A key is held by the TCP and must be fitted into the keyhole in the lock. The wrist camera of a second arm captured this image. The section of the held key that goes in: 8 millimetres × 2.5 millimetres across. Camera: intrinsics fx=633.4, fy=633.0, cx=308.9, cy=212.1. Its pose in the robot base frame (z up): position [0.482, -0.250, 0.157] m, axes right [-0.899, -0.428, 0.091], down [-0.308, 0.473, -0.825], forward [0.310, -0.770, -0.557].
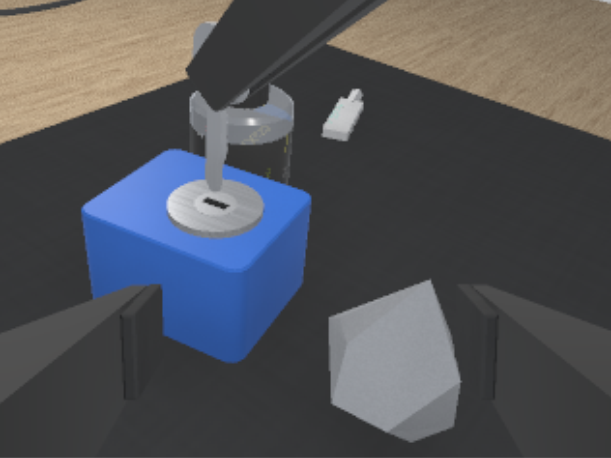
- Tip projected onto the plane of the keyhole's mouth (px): [215, 197]
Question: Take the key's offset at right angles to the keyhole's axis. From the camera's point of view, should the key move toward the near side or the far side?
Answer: Toward the near side.
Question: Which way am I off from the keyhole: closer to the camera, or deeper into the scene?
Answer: Deeper into the scene.
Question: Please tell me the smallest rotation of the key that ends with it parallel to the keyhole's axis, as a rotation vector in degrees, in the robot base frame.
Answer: [-7, -2, 0]
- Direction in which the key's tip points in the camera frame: [-0.11, 0.89, 0.45]
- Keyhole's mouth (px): [215, 203]
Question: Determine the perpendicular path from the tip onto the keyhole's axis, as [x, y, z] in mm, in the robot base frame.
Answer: [-2.2, 3.2, 0.0]
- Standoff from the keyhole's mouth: 2.8 mm
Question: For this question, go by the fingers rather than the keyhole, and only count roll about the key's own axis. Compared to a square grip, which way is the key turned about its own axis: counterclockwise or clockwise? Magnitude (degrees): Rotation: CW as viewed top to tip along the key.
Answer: Hard to tell from this view: probably between 24° clockwise and 9° counterclockwise. A closer look or another angle would help.
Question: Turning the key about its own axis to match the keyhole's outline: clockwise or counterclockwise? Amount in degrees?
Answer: Hard to tell from this view: probably between 5° counterclockwise and 39° counterclockwise. I'd look again from closer, or from another side.
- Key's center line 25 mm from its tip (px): [218, 117]
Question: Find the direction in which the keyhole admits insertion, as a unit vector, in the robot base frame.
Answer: [0.00, 0.00, -1.00]
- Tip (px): [215, 190]
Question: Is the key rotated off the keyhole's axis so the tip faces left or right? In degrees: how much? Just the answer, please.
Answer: Left, 2°
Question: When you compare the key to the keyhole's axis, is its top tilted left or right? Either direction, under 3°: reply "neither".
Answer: neither
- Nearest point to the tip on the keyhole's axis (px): [215, 196]
